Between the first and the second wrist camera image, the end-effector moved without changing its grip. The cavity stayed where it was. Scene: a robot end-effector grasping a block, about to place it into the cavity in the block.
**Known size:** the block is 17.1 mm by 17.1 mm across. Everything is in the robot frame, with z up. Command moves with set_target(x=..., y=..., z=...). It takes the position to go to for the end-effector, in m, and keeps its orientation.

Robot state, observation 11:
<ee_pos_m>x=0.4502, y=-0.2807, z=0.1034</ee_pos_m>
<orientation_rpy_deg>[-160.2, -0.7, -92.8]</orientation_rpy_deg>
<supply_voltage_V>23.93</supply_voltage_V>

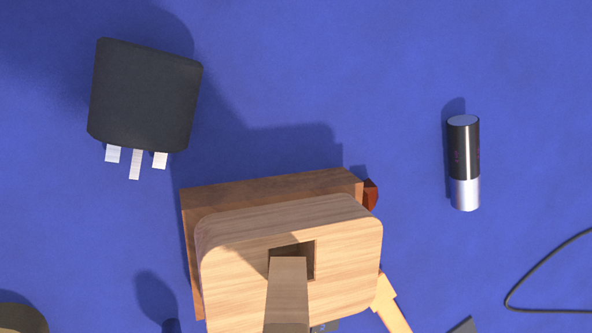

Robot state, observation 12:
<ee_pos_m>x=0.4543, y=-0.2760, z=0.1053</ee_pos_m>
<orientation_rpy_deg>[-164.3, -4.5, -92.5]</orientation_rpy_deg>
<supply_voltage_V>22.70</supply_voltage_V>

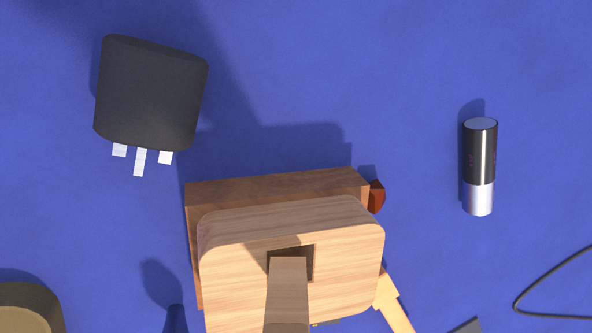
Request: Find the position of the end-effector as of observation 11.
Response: x=0.4502, y=-0.2807, z=0.1034
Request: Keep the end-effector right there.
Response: set_target(x=0.4543, y=-0.2760, z=0.1053)
